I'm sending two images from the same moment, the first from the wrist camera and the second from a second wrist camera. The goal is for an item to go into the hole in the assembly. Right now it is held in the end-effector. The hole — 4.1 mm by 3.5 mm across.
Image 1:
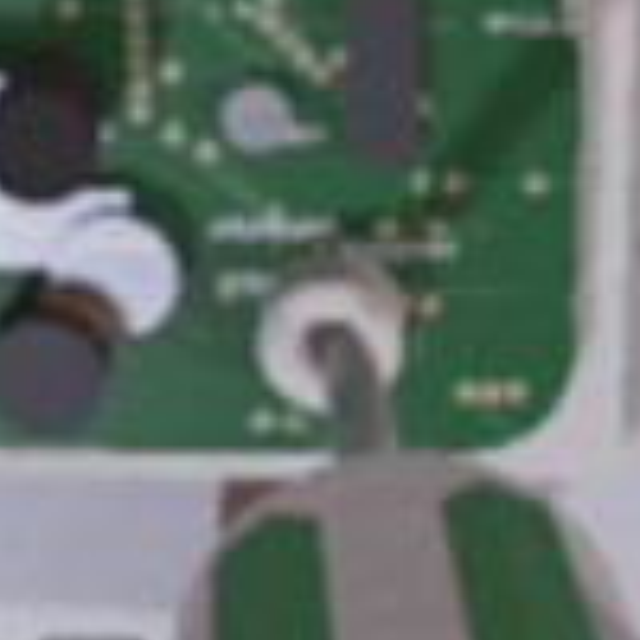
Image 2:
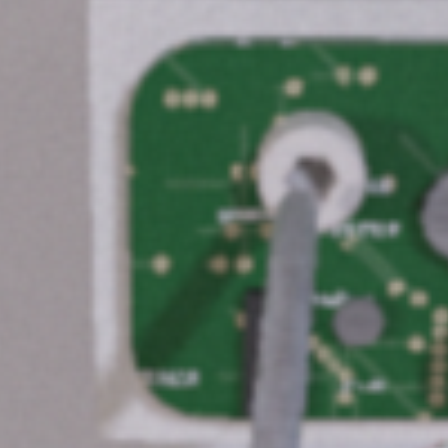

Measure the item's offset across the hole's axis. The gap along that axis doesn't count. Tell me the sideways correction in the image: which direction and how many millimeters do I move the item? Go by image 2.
Right, 1 mm

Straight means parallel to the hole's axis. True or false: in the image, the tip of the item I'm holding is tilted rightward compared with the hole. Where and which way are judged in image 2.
True

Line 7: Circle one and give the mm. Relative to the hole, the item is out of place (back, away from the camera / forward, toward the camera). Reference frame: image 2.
Back, away from the camera, 1 mm

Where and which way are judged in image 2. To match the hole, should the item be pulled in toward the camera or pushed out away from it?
Pulled in

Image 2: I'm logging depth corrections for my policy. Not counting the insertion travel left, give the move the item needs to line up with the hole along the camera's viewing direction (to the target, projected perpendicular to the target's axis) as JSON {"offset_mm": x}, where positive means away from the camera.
{"offset_mm": -1}

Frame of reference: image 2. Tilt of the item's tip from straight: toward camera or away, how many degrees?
Toward, 10°
